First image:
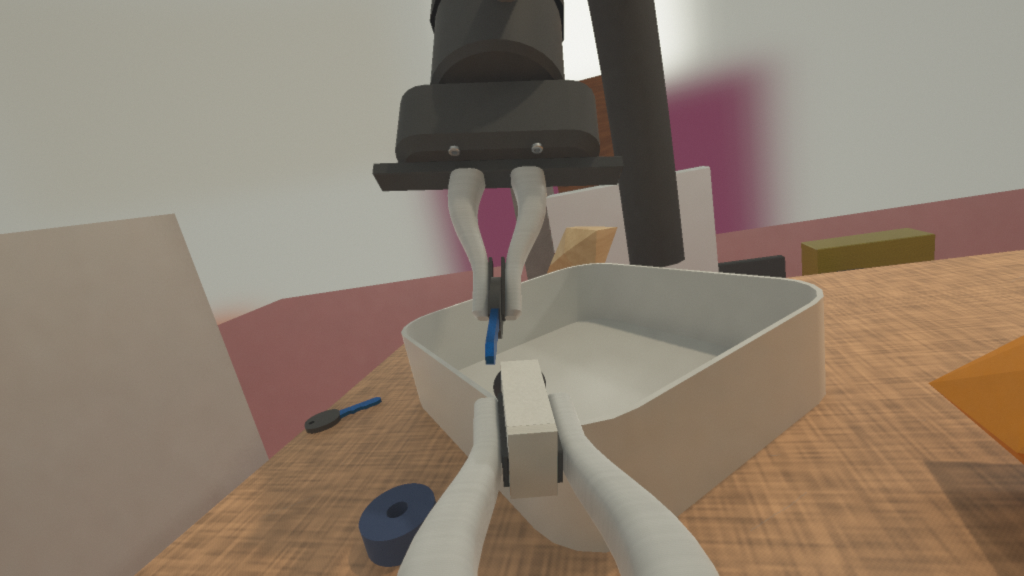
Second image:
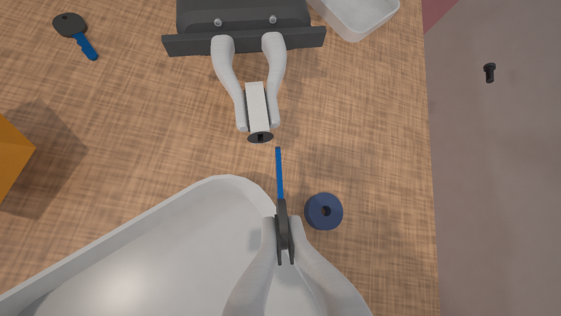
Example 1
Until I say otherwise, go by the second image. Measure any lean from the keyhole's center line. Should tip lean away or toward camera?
toward
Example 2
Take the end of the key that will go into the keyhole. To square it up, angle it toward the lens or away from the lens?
Toward the lens
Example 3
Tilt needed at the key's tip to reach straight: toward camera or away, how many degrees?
Toward, 3°
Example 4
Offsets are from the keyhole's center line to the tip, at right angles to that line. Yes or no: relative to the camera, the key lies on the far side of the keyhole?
No
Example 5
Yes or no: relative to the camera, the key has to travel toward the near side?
No
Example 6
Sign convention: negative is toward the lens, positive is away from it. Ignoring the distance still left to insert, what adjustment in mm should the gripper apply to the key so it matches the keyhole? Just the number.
3
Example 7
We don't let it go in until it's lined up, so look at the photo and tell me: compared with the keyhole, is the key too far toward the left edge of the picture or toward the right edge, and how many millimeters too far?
Toward the right edge, 8 mm
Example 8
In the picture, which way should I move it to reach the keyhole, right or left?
left
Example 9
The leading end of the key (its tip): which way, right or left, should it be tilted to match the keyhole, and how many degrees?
Left, 5°
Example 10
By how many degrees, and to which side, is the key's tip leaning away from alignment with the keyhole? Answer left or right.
5 degrees, right
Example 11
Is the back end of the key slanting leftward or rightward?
It slants leftward.
